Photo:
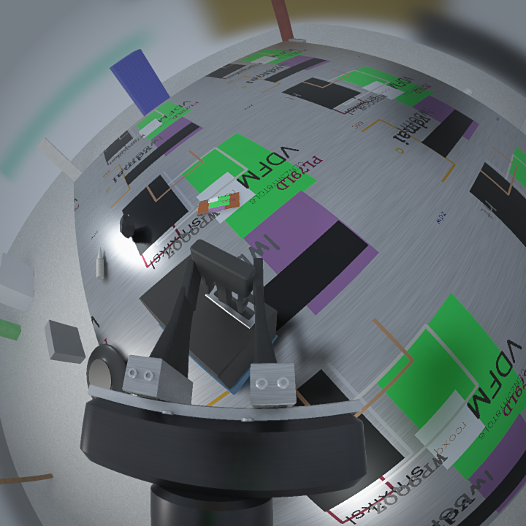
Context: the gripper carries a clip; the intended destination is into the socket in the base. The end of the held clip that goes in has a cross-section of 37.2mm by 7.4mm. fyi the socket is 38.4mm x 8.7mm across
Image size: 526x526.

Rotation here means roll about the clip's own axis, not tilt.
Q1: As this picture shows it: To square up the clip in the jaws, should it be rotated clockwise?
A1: no
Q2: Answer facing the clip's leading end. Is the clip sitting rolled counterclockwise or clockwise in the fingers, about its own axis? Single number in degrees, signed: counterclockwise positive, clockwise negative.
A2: 29
